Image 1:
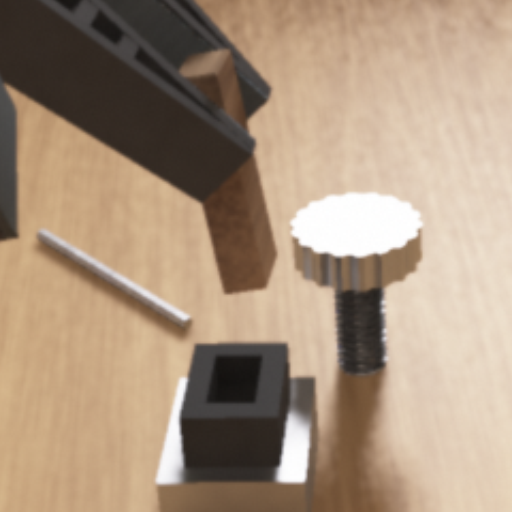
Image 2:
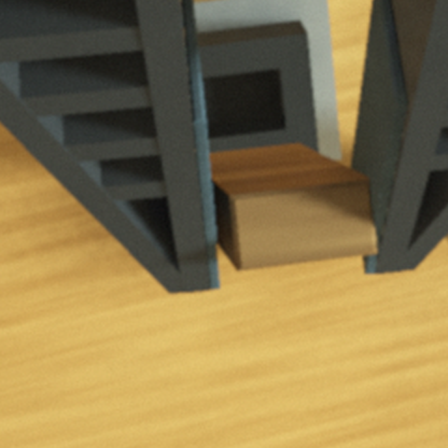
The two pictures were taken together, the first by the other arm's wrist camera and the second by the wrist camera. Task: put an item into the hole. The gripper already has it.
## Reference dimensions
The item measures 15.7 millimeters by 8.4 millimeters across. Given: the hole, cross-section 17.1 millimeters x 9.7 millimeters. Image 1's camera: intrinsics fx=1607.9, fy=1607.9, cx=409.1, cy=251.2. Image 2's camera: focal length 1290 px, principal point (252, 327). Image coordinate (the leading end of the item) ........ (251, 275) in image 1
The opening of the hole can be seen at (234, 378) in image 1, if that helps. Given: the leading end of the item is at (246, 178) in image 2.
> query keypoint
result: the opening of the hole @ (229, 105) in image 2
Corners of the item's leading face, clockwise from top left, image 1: (238, 262), (275, 257), (265, 289), (227, 294)
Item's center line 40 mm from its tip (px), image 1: (204, 79)
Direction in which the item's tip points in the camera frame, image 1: [0.18, 0.91, 0.39]
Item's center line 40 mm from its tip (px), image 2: (299, 221)
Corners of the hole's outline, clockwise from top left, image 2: (170, 81), (280, 68), (286, 129), (179, 143)
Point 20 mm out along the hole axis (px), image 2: (235, 139)
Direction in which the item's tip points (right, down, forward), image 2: [-0.15, -0.23, 0.96]
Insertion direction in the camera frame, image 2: [-0.06, -0.39, 0.92]
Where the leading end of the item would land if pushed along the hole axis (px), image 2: (237, 136)
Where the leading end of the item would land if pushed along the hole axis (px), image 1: (260, 376)

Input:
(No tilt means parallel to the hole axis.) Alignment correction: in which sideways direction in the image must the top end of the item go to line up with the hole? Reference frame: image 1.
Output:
Right

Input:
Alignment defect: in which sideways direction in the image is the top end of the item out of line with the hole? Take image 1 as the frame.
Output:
Left

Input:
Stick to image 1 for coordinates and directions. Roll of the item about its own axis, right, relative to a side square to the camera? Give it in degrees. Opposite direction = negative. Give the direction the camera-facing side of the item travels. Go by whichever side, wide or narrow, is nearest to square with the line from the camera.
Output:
-13.4

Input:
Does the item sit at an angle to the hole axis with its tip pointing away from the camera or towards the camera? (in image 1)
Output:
Towards

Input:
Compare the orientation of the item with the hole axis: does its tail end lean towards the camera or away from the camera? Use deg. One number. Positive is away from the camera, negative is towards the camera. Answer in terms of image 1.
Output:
7.5

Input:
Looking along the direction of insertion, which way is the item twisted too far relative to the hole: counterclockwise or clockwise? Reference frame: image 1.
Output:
clockwise
